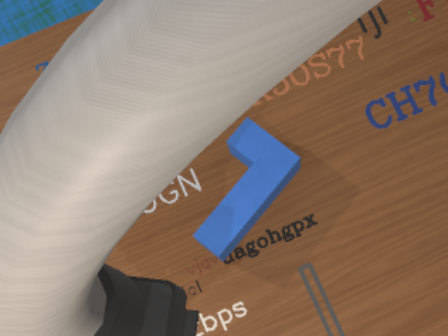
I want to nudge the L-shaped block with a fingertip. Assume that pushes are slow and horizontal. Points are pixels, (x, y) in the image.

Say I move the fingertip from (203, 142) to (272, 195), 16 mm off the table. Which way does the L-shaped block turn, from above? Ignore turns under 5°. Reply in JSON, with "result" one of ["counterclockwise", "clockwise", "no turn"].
{"result": "clockwise"}
